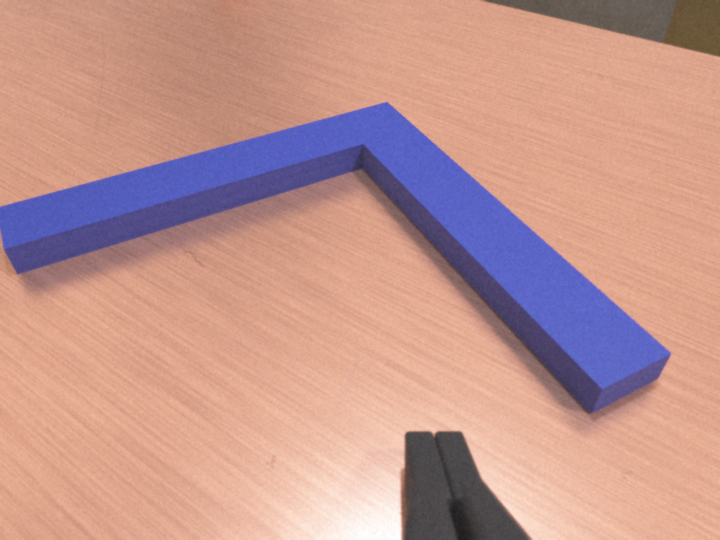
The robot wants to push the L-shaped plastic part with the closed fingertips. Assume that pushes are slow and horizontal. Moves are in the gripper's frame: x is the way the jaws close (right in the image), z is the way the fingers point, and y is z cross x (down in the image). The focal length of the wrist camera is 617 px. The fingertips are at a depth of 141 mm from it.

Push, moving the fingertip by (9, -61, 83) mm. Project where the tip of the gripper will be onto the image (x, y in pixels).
(432, 190)

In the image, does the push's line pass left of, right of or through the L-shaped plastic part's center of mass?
Right of it

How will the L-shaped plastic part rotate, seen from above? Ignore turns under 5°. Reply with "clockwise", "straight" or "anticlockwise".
anticlockwise
